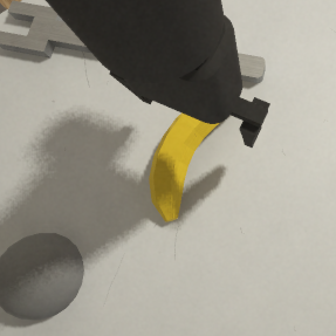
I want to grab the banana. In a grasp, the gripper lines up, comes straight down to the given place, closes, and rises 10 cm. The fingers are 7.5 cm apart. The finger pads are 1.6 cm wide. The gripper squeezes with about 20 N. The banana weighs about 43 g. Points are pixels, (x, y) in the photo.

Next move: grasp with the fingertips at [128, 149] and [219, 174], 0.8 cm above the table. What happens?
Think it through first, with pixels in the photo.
Way in: clear.
The fingers overlap it by 1.6 cm from their tips.
Width at the pads: 2.8 cm
Once gripped, the pads press on it head-on.
Weight: about 43 g
Center of mass: [184, 146], 1.5 cm horizontally from the middle of where it's gripped
The pads can hold that.
Answer: It's held firmly, and lifts cleanly.
